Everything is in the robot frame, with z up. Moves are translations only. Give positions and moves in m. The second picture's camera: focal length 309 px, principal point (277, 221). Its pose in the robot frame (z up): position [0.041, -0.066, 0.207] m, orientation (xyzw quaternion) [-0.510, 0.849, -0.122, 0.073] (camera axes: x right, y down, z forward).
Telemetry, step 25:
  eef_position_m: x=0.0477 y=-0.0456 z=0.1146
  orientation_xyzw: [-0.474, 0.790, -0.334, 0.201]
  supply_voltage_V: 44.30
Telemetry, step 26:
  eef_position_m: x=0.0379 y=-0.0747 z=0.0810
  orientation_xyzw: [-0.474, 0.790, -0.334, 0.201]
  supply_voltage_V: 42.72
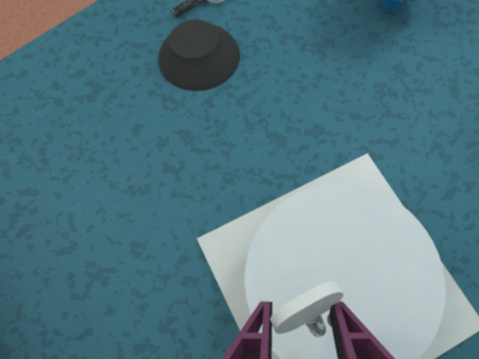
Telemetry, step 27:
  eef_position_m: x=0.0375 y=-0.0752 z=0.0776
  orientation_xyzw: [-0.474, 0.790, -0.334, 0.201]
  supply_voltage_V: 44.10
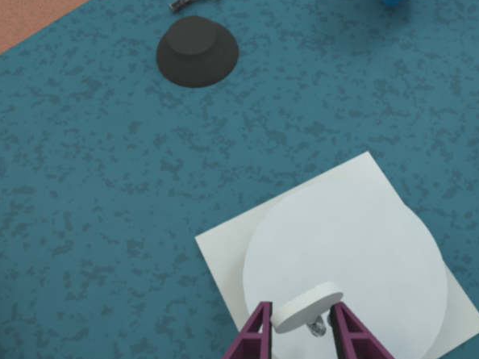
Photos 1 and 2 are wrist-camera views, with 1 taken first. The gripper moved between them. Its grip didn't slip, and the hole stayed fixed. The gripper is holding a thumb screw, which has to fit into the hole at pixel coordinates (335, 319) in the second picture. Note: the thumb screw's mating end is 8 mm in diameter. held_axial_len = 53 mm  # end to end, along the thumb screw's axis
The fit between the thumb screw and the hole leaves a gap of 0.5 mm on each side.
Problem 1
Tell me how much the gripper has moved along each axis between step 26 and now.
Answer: x=-0.0004 y=-0.0005 z=-0.0034
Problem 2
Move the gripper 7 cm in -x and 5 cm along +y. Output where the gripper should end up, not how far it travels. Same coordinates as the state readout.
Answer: x=-0.0325 y=-0.0252 z=0.0776
